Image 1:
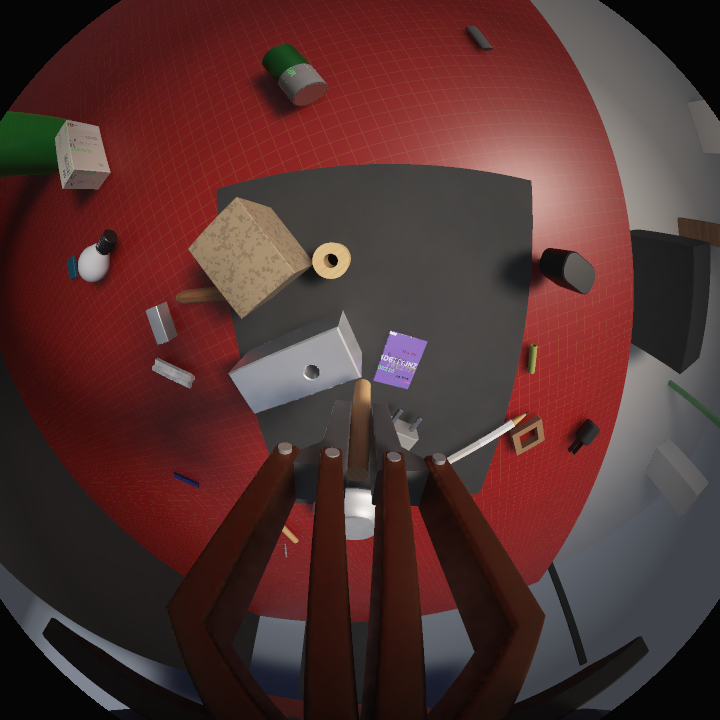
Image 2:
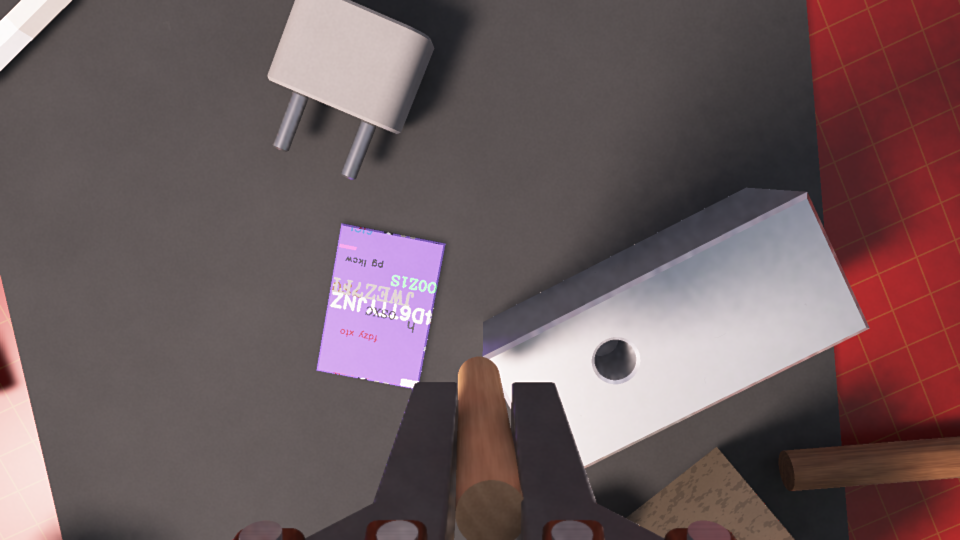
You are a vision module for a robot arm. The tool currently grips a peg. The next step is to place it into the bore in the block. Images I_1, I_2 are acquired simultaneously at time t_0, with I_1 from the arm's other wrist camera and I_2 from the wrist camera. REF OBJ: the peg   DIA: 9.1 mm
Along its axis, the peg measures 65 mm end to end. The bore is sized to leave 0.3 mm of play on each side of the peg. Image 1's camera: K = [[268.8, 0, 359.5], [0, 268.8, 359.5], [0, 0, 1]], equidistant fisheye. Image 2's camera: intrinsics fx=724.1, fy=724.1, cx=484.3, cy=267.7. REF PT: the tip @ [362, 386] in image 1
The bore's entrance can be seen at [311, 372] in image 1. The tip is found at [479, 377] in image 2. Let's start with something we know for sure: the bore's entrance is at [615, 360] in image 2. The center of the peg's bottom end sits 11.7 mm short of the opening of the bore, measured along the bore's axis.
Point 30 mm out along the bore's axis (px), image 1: [301, 399]
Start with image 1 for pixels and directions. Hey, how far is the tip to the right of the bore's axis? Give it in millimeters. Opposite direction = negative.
31.4
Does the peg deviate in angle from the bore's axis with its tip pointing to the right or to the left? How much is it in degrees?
2 deg right
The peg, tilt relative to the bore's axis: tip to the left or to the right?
Right
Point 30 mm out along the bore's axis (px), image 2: [644, 401]
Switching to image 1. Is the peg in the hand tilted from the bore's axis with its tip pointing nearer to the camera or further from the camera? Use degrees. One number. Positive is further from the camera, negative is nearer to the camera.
-1
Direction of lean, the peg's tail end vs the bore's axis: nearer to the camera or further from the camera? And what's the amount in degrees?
1 deg further
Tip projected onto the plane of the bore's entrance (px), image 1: [362, 376]
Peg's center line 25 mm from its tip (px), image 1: [360, 412]
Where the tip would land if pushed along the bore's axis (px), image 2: [479, 362]
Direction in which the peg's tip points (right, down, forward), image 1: [0.05, -0.43, 0.90]
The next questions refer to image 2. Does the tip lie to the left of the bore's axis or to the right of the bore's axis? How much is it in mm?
30.2 mm left
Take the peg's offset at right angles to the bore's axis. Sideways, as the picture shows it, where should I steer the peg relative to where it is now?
Further right
